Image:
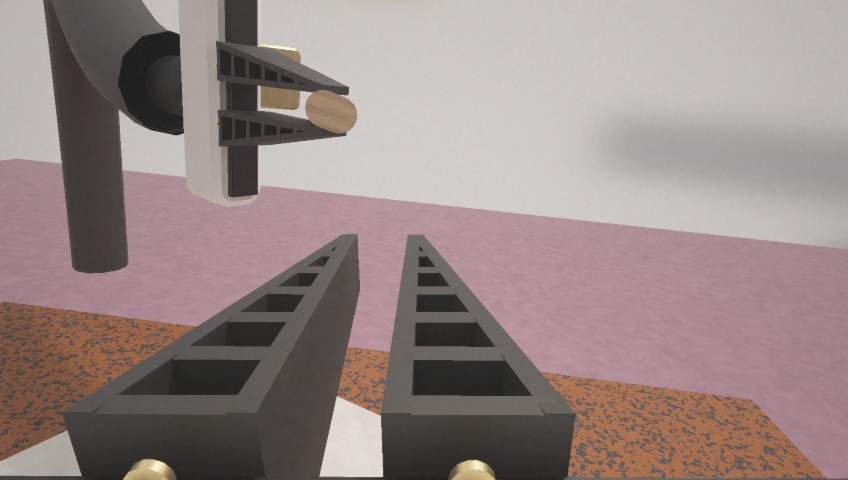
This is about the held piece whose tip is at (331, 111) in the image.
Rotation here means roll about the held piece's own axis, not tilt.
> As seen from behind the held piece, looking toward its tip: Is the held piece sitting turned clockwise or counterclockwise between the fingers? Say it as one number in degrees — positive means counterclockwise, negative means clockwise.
16
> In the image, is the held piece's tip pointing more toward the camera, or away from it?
toward
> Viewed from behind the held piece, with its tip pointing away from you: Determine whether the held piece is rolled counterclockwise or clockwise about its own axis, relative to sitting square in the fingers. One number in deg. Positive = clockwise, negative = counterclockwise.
-16
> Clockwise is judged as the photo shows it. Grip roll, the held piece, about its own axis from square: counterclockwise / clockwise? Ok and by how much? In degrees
clockwise, 16°
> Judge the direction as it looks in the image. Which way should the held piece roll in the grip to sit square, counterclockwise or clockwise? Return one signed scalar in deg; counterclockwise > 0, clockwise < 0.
16
